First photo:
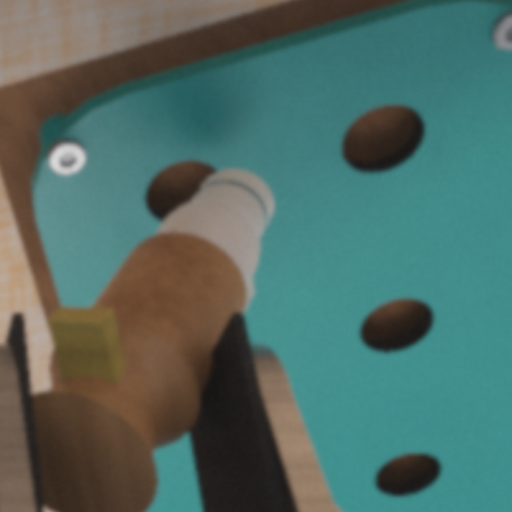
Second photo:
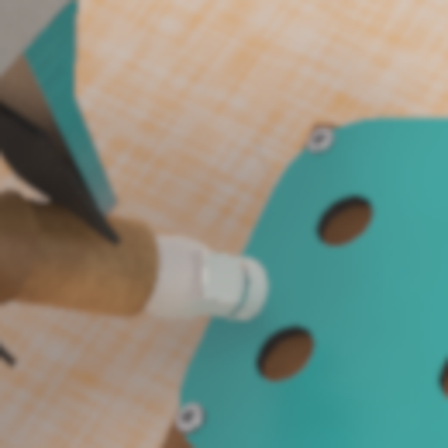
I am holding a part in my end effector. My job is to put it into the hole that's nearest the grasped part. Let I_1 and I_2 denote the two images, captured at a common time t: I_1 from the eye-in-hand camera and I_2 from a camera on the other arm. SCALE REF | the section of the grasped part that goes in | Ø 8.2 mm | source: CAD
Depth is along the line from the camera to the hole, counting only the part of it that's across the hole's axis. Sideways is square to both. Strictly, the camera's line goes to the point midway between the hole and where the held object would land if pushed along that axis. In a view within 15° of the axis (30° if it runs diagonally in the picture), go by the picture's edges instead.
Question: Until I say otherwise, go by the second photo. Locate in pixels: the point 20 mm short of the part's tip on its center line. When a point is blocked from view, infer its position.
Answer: [127, 268]

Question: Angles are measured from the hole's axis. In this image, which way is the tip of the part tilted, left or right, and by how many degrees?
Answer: Right, 30 degrees

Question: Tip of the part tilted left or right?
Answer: Right

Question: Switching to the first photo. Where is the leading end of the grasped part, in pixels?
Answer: [236, 200]

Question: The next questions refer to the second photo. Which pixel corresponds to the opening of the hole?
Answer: [284, 353]

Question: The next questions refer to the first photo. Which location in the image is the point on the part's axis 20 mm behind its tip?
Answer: [182, 289]

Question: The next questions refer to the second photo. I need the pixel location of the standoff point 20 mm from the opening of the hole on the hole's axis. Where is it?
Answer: [211, 267]

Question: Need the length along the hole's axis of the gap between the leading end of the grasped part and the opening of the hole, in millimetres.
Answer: 8

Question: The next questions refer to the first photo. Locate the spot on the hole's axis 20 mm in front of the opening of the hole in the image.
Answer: [227, 297]

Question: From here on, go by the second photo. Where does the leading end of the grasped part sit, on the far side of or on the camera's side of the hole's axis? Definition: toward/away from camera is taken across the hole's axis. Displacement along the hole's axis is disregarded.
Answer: Far side

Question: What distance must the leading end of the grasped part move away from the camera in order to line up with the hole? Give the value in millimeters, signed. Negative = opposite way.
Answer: -5

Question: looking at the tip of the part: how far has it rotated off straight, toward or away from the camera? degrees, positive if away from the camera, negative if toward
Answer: +6°

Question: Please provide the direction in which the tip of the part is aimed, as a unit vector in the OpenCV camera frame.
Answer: [0.67, 0.05, 0.74]

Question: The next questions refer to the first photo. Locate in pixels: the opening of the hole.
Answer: [184, 193]

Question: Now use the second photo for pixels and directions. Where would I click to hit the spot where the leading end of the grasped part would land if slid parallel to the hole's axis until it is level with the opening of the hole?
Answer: [277, 324]

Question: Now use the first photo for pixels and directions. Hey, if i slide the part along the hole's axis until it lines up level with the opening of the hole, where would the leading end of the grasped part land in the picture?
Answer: [217, 160]

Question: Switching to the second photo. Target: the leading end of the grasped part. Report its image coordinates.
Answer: [248, 289]

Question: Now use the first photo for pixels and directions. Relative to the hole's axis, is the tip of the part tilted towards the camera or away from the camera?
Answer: Away
